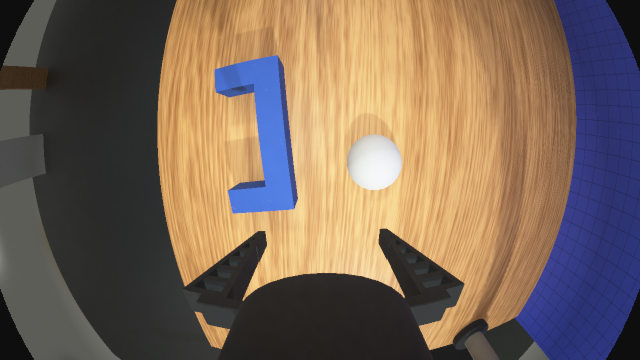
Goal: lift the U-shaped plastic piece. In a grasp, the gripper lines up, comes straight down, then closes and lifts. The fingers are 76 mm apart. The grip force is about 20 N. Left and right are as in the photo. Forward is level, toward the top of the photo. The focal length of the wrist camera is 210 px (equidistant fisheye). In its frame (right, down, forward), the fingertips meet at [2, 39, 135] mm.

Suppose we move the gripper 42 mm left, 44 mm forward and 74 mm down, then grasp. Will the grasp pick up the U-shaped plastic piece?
Yes.

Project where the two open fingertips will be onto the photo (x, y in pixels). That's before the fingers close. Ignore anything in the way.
[241, 159] and [318, 157]

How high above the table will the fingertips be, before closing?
22 mm
